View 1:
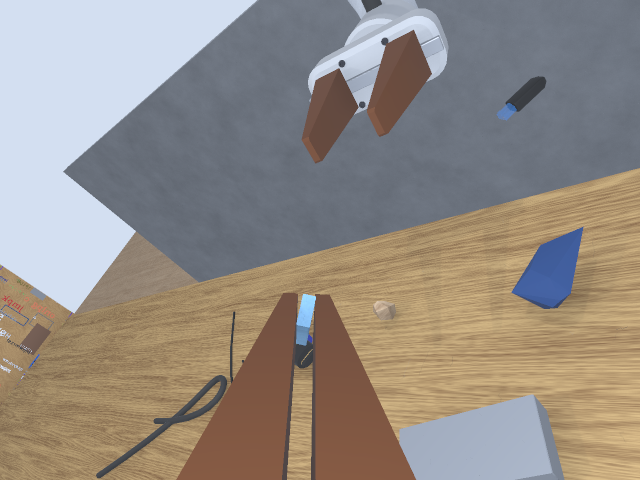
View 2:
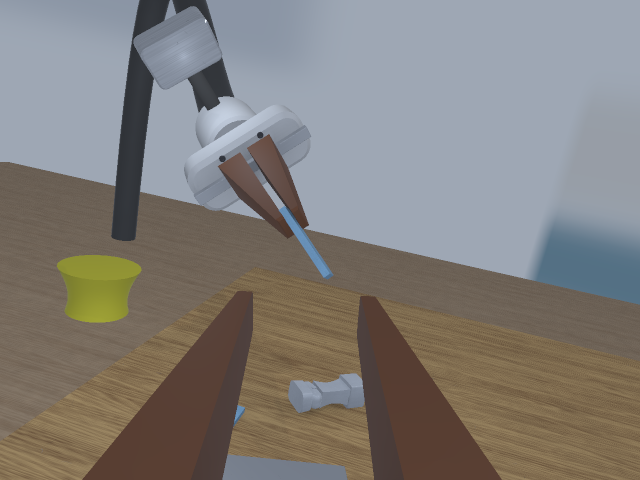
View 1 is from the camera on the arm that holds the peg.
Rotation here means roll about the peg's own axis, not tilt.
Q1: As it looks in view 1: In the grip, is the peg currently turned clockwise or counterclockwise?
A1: Clockwise
